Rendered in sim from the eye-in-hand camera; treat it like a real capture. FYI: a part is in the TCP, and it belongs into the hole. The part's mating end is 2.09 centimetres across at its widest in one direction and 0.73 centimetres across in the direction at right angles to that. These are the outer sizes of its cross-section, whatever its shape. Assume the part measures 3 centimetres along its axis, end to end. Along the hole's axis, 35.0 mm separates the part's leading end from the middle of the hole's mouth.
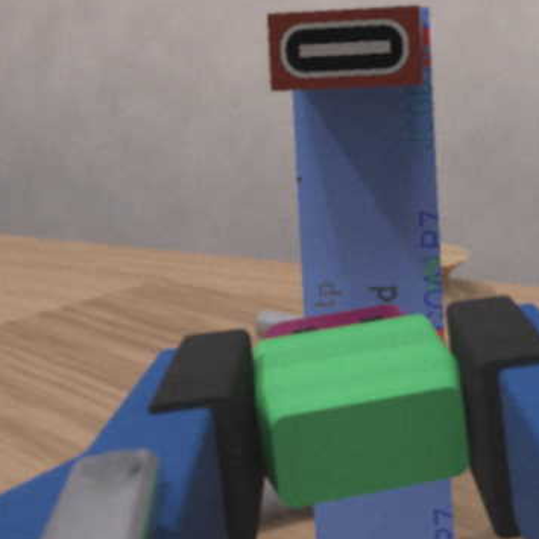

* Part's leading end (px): (336,337)
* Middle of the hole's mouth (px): (344,48)
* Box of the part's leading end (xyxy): [262, 304, 408, 370]
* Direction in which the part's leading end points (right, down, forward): [-0.14, -0.07, 0.99]
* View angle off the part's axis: 22°
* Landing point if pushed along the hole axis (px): (358,272)
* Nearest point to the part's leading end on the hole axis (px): (317,45)

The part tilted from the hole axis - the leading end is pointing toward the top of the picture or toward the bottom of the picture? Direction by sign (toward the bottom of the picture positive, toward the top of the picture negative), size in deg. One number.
-2

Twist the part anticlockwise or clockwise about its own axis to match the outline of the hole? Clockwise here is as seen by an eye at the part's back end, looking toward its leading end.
Clockwise

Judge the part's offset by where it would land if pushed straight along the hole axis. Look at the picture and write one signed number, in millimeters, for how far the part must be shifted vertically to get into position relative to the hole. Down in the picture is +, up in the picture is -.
-41.2 mm

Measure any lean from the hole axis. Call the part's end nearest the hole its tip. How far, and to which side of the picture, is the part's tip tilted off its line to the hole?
14° to the left
